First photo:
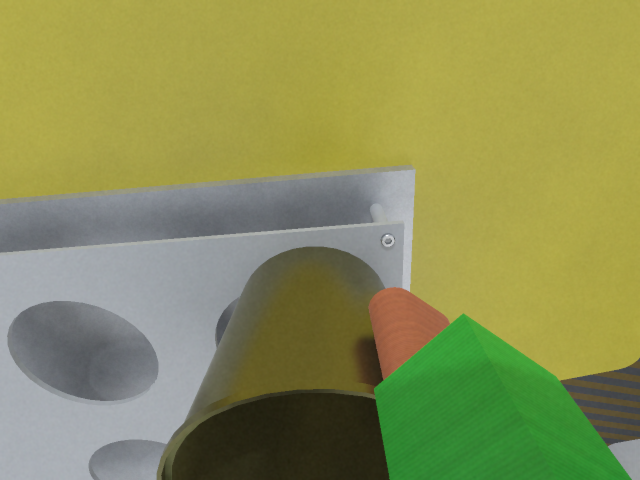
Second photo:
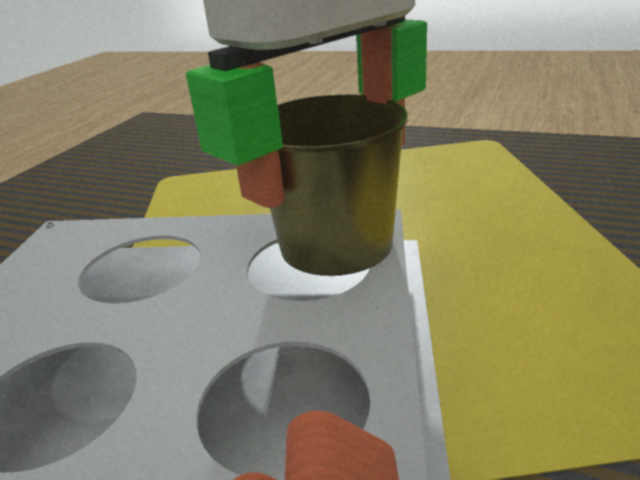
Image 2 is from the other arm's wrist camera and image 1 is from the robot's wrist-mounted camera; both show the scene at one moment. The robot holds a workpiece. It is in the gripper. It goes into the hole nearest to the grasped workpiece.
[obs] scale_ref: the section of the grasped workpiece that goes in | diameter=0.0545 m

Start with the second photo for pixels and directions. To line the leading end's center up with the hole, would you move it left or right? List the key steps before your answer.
Leading end at [336, 243], hole at [308, 262]
Gap along the axis ≈ 0.2 mm
Pushed straight in, it lands at [336, 243]
Its miss has a component of 29.1 px right
Scale that way ≈ 2.11 px/mm
Offset = 29.1 / 2.11 = 13.8 mm
Final answer: Left

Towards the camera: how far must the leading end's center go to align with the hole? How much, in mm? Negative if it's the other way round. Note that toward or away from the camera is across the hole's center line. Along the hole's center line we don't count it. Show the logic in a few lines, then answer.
The second photo: leading end at [336, 243], hole at [308, 262]
The first photo: leading end at [314, 309], hole at [288, 343]
Let g be the gap along the axis, d the offset away from the second photo's camera, and s the offset to the right in the second photo
s ≈ 13.8 mm
In the second photo it looks 7.6 mm out along the axis: 0.83 g + 0.55 d - 0.02 s = 7.6
In the first photo it looks -12.5 mm out along the axis: 0.7 g - 0.68 d - 0.22 s = -12.5
Solving: g = 0.2 mm, d = 14.1 mm
Final answer: +14.1

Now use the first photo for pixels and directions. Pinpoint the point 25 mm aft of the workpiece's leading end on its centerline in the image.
[315, 361]

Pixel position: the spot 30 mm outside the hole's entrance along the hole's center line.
[282, 410]

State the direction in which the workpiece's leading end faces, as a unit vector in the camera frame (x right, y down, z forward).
[-0.02, -0.47, 0.88]

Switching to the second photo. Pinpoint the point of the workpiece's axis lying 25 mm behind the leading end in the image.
[332, 197]

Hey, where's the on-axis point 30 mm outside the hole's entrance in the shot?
[302, 205]

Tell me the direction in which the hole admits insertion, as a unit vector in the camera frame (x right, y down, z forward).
[0.08, 0.86, 0.51]

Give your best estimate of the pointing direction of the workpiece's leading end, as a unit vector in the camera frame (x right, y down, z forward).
[0.08, 0.86, 0.51]

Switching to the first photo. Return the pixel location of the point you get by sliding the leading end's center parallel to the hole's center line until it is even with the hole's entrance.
[314, 309]

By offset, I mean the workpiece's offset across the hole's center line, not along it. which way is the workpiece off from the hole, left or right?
right
